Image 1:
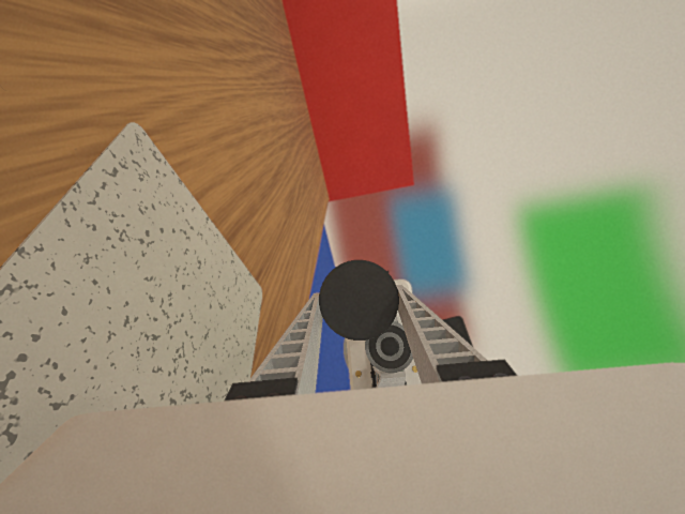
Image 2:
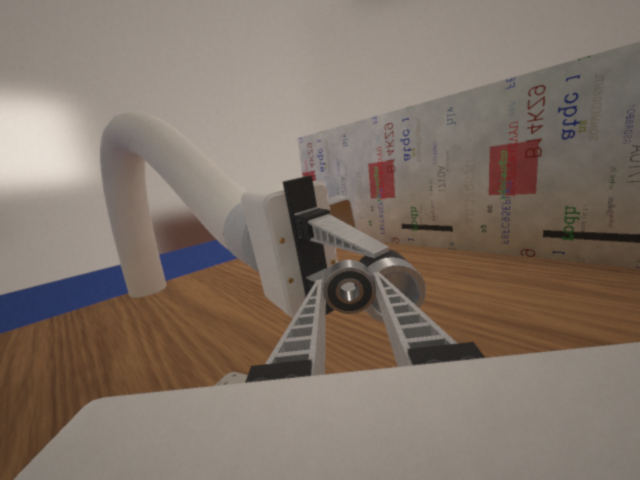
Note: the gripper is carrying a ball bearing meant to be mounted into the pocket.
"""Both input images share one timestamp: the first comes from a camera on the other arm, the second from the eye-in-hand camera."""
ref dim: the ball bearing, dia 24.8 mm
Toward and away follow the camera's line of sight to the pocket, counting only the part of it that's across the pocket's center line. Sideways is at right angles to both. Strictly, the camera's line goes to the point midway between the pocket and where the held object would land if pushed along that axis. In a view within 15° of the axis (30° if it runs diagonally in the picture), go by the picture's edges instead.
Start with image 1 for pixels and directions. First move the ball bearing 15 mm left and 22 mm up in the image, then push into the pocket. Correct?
No. Swing the ball bearing's tail end 2 degrees left and 7 degrees up in the image, pivoting on its leading end. Then make that move, and push it straight in.
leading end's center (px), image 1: (389, 346)
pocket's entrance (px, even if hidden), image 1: (358, 301)
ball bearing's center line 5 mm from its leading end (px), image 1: (389, 346)
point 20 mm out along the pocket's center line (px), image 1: (359, 303)
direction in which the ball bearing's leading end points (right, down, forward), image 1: [-0.10, -0.30, -0.95]
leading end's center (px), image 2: (348, 282)
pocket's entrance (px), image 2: (394, 295)
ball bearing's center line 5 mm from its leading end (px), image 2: (349, 287)
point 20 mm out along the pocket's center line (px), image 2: (409, 317)
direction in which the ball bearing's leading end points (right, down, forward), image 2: [0.03, -0.30, 0.95]
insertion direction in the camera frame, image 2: [-0.09, -0.31, 0.95]
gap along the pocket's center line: 2 mm
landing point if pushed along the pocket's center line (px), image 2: (347, 281)
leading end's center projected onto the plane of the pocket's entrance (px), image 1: (390, 346)
